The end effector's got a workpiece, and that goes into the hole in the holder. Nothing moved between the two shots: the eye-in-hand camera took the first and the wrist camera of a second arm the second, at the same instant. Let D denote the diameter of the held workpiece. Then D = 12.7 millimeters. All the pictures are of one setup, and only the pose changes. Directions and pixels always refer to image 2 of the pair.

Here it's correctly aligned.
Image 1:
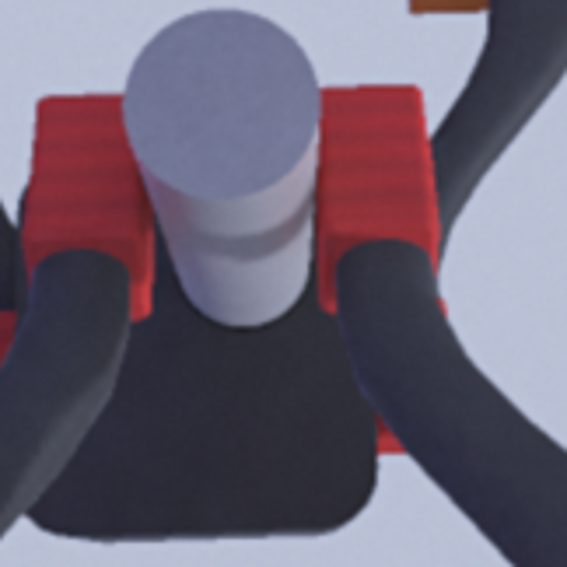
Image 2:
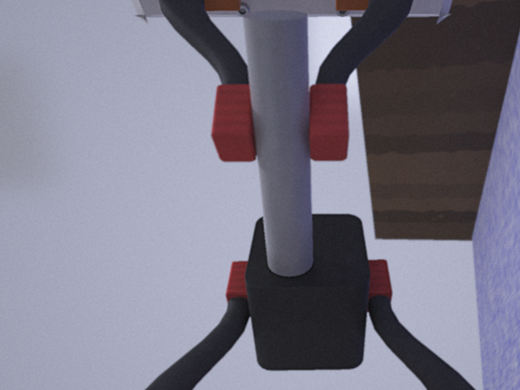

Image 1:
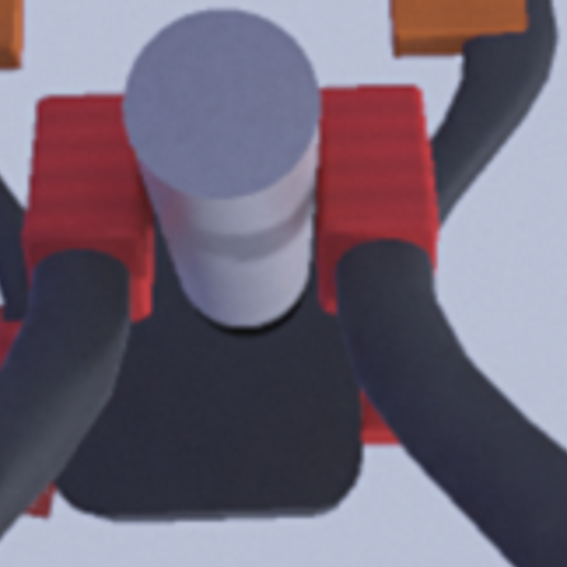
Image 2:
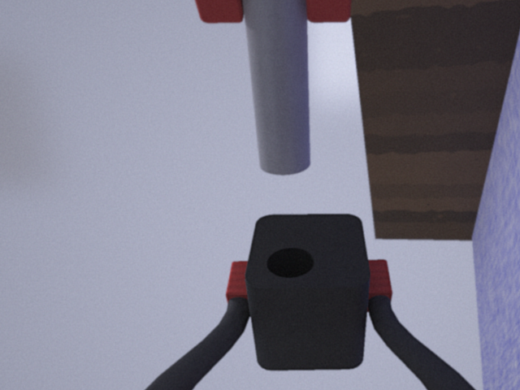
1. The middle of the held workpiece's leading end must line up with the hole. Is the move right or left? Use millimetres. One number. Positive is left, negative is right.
0.1
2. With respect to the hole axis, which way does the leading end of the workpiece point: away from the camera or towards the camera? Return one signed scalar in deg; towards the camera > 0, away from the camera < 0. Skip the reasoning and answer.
0
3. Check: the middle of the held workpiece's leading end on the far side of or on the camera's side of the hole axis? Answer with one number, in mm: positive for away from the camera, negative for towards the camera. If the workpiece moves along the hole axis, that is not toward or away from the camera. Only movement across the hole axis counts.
2.8
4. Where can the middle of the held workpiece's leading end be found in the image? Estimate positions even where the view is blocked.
[284, 163]
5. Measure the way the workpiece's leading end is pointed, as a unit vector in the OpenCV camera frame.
[0.00, 0.81, 0.59]
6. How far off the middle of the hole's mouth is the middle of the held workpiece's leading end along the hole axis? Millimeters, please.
29.2 mm

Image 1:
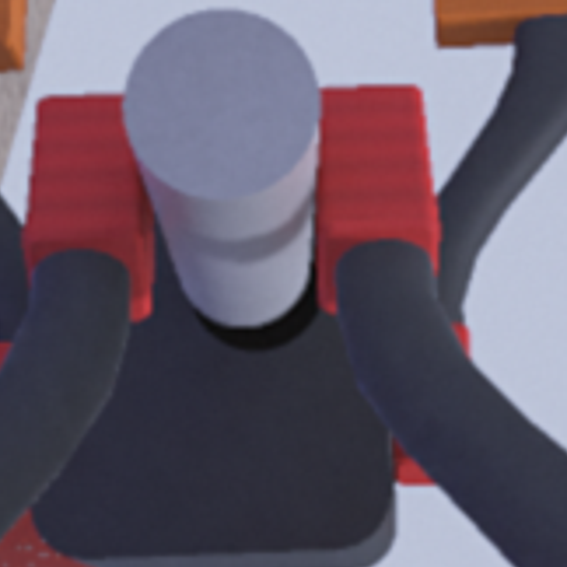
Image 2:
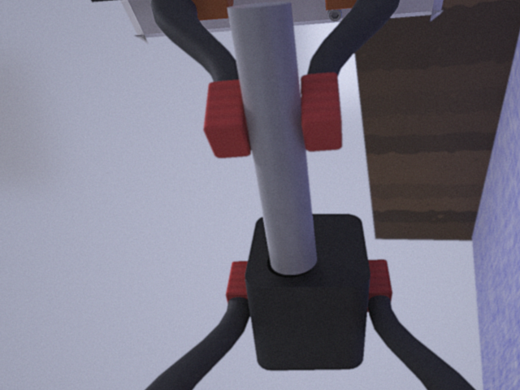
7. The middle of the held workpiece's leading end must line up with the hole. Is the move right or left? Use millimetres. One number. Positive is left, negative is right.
1.0
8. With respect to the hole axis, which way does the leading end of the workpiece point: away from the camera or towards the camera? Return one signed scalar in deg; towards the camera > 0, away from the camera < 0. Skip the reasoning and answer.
4
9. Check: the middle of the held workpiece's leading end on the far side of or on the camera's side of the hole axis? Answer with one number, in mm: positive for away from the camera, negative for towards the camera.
-1.9
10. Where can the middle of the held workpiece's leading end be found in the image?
[293, 260]
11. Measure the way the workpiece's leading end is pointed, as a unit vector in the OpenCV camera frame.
[0.07, 0.84, 0.54]
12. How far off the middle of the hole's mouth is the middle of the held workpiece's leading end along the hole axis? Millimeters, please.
2.0 mm

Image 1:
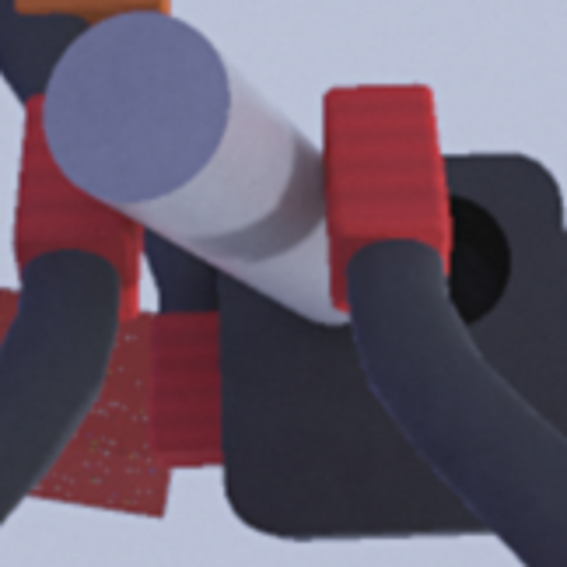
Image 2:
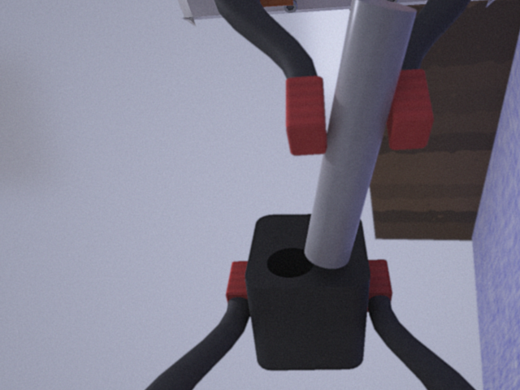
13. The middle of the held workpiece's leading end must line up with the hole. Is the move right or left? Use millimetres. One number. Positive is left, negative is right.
10.3
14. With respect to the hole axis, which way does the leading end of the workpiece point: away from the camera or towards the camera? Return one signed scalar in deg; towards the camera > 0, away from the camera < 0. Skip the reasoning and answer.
-1
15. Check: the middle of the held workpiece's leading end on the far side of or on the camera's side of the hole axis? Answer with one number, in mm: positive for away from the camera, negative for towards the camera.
-0.6
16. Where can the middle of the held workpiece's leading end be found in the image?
[327, 253]
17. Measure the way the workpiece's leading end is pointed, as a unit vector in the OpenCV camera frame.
[-0.18, 0.80, 0.58]
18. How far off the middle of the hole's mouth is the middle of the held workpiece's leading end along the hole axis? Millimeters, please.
3.1 mm

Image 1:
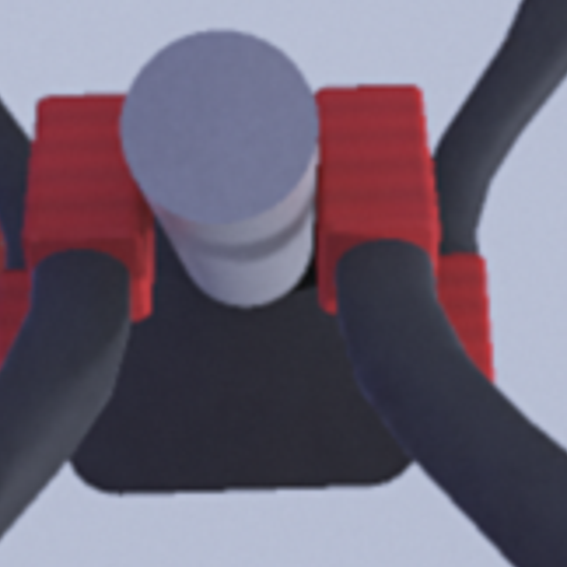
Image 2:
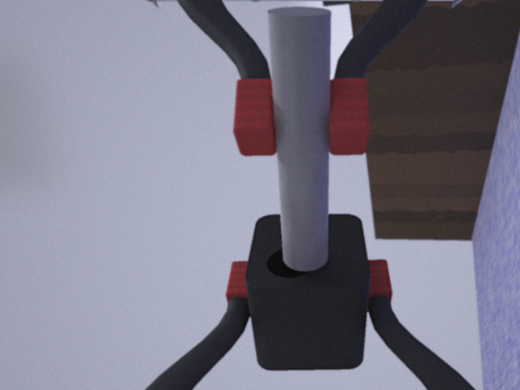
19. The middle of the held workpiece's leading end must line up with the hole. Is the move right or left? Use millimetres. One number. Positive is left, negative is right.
4.3
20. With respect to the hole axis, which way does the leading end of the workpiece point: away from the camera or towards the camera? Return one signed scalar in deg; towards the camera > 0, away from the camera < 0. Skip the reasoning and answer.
0
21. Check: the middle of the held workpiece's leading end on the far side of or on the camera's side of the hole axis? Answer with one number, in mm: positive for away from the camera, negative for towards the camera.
1.4
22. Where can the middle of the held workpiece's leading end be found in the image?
[305, 256]
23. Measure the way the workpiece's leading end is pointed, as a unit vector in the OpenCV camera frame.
[-0.01, 0.81, 0.59]
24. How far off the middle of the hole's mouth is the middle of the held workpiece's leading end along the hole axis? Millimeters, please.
0.6 mm
